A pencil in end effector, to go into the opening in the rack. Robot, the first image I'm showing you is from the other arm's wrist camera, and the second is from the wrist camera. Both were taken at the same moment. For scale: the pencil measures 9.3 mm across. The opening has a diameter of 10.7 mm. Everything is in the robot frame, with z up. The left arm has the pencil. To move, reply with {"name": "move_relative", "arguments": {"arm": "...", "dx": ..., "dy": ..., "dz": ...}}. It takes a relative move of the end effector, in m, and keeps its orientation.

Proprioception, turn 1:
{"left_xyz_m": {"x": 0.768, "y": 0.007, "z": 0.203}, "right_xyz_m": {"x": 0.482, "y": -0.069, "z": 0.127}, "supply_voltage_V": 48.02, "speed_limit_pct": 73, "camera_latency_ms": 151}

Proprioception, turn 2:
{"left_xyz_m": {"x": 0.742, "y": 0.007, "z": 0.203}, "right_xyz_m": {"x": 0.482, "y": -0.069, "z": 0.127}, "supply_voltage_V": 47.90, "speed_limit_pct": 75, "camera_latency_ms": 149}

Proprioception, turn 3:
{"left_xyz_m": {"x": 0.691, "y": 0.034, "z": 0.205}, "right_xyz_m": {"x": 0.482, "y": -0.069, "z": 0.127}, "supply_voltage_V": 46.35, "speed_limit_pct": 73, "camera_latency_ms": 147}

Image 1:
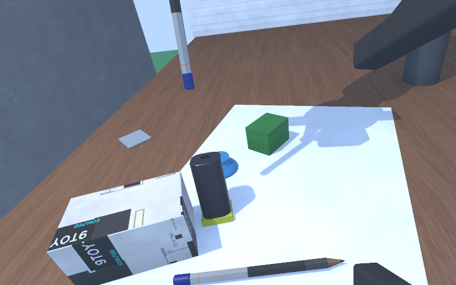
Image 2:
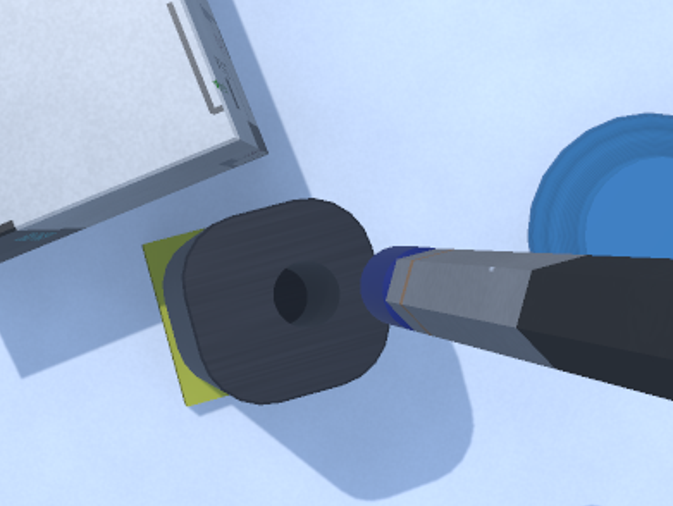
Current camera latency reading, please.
147 ms
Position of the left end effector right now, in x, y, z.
{"x": 0.691, "y": 0.034, "z": 0.205}
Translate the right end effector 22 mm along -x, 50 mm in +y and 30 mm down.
{"name": "move_relative", "arguments": {"arm": "right", "dx": -0.022, "dy": 0.050, "dz": -0.030}}
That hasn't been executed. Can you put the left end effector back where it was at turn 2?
{"name": "move_relative", "arguments": {"arm": "left", "dx": 0.051, "dy": -0.027, "dz": -0.002}}
